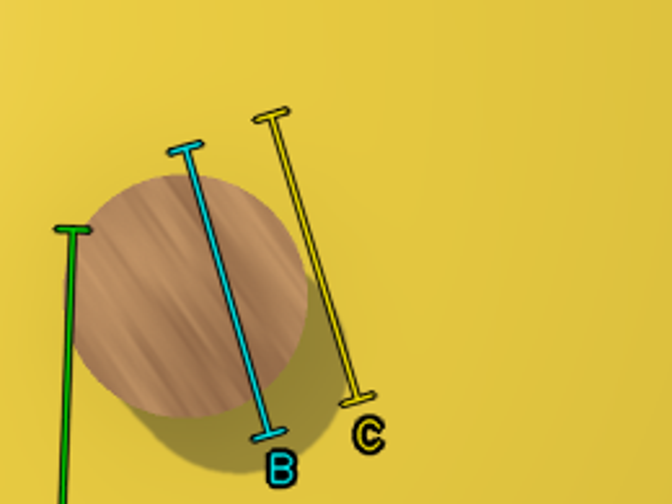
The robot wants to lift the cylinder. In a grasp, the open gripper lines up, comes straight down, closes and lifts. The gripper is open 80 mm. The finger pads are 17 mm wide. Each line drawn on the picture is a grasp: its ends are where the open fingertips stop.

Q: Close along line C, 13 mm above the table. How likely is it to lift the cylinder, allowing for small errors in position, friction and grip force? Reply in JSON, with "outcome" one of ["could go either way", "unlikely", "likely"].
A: {"outcome": "unlikely"}
